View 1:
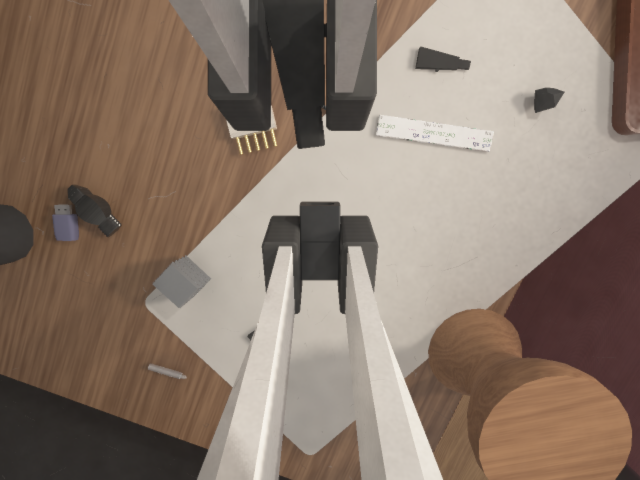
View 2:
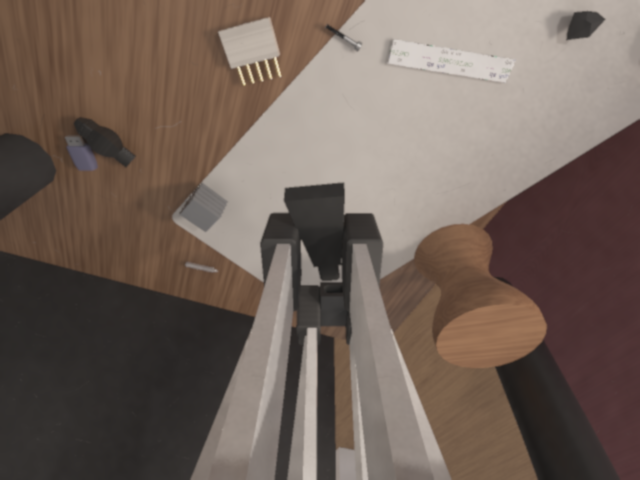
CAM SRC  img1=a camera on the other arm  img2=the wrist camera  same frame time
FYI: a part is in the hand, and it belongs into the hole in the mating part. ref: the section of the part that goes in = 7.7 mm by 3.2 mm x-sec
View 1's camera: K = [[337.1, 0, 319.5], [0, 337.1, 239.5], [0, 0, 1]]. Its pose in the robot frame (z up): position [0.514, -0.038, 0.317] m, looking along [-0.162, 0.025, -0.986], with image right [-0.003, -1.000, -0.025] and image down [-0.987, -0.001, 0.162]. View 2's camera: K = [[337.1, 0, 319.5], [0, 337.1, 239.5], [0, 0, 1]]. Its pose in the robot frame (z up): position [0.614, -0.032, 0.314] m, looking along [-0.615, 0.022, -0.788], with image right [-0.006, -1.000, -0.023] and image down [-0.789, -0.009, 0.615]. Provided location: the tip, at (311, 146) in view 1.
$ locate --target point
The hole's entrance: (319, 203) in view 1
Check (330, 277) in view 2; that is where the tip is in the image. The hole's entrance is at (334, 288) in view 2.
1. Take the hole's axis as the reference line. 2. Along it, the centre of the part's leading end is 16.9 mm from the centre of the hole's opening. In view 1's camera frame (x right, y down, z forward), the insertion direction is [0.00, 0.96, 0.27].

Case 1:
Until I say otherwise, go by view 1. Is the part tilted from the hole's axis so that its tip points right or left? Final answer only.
right
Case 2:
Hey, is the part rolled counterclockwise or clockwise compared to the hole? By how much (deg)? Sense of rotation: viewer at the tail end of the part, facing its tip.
0°
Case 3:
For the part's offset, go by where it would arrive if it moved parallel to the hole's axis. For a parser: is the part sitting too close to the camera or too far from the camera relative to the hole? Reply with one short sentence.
It is too close to the camera.
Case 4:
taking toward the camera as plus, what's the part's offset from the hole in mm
+7.5 mm
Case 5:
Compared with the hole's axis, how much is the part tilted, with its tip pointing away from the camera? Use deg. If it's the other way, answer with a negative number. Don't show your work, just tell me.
8
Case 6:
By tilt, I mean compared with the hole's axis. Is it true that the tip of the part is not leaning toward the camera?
Yes
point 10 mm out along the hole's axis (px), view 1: (319, 170)
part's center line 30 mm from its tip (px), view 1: (295, 18)
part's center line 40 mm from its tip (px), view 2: (316, 204)
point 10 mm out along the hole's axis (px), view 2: (335, 273)
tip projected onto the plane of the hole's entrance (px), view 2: (329, 303)
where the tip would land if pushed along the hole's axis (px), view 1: (311, 208)
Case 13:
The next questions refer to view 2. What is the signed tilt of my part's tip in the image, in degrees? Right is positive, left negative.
6°
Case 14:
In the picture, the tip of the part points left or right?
right
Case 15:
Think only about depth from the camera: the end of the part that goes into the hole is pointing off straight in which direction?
Away from the camera
